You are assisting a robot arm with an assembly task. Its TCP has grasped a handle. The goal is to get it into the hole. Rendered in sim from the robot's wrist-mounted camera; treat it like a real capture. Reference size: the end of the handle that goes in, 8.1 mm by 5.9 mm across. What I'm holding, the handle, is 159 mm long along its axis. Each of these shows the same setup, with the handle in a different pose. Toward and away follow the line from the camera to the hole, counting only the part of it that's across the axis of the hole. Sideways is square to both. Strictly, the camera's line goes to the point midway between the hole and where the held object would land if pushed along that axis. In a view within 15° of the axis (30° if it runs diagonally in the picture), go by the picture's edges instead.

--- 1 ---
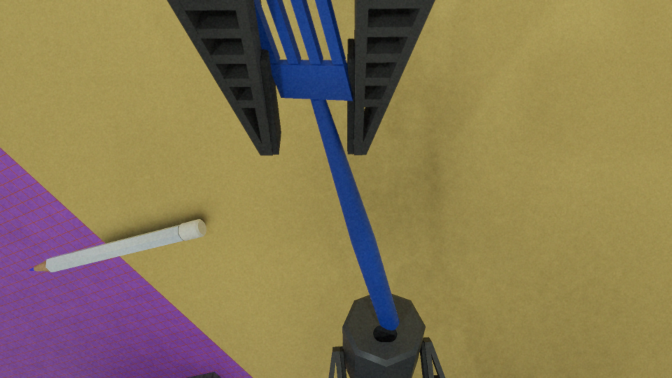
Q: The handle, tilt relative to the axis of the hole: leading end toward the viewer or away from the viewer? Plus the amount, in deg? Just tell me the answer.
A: 3 degrees away

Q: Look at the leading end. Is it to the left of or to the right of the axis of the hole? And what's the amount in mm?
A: 1.8 mm right

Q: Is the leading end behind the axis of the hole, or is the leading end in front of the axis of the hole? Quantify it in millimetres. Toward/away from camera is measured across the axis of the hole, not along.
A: 1.3 mm behind
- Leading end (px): [390, 326]
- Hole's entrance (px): [385, 333]
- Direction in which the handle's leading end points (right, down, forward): [0.22, 0.64, 0.74]

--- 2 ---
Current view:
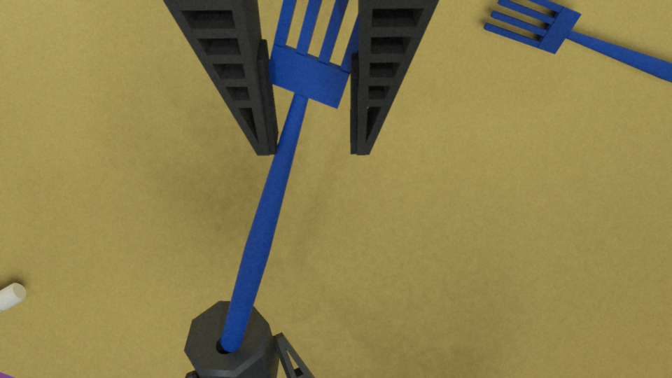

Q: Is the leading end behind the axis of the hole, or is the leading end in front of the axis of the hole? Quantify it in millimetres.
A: 2.1 mm in front
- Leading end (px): [229, 347]
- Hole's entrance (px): [228, 344]
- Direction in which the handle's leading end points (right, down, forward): [-0.27, 0.70, 0.66]

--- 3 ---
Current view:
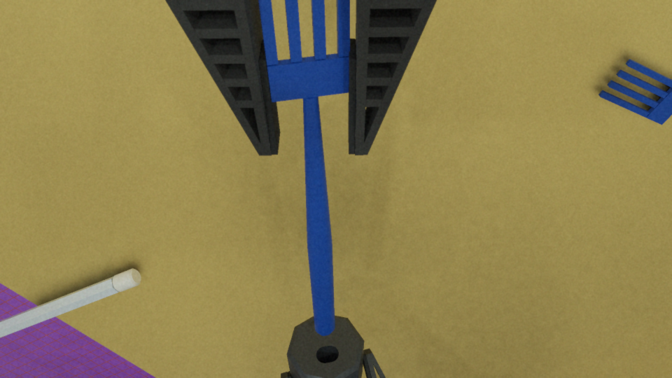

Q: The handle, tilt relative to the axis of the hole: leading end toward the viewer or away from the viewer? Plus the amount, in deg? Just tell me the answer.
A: 0 degrees

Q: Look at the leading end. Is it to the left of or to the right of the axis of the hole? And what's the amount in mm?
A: 0.4 mm left

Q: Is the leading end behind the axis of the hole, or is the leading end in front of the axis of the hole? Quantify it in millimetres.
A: 0.5 mm behind
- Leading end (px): [325, 331]
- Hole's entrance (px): [327, 354]
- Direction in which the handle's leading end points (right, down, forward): [0.01, 0.66, 0.75]

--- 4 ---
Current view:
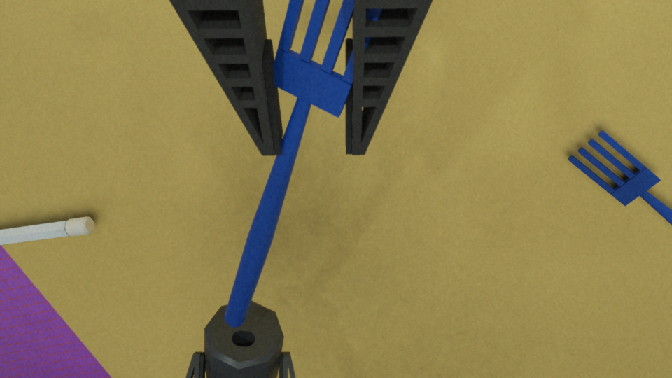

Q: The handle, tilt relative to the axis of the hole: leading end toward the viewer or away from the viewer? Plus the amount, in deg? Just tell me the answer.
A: 7 degrees away

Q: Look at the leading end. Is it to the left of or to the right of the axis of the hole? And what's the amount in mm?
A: 4.8 mm left

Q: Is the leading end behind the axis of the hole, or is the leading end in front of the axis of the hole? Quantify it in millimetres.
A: 2.8 mm in front
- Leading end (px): [232, 322]
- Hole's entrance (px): [243, 338]
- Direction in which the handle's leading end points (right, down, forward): [-0.28, 0.62, 0.73]

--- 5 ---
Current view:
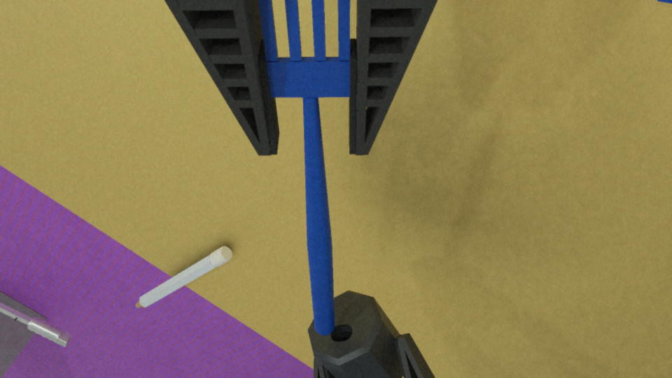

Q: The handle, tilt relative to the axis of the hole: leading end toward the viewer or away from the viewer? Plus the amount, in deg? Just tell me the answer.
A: 17 degrees away

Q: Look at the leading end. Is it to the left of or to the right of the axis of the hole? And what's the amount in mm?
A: 4.6 mm left
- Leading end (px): [324, 331]
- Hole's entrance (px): [341, 332]
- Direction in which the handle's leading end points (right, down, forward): [0.01, 0.66, 0.75]
